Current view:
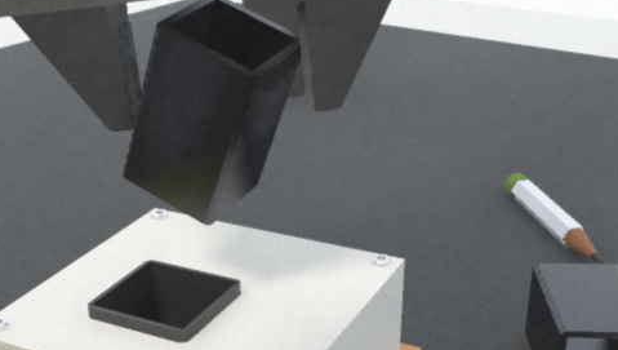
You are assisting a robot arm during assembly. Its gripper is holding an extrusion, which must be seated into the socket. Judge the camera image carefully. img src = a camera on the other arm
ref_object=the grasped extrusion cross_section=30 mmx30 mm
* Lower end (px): [191, 178]
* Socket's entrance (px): [165, 293]
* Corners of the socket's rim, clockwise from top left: [90, 304], [149, 261], [237, 281], [182, 329]
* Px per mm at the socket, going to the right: 3.5
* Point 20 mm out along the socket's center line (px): [161, 229]
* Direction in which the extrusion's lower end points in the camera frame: [-0.24, 0.74, 0.63]
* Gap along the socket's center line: 29.4 mm
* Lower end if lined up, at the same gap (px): [159, 197]
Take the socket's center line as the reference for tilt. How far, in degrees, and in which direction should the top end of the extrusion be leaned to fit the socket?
15° to the left
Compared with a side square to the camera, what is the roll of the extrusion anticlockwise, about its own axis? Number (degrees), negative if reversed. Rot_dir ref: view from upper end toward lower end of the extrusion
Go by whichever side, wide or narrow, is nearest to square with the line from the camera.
-23
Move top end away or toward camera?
away
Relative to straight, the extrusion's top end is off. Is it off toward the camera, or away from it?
toward
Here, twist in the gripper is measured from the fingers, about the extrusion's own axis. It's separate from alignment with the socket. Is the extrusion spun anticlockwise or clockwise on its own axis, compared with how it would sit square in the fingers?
Clockwise
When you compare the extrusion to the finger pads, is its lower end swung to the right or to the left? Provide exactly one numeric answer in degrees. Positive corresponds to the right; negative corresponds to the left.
-22
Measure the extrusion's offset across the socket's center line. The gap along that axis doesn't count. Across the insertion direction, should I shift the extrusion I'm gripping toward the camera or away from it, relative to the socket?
I should shift it toward the camera.
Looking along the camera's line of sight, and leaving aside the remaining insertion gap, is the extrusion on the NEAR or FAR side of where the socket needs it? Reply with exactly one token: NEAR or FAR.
FAR
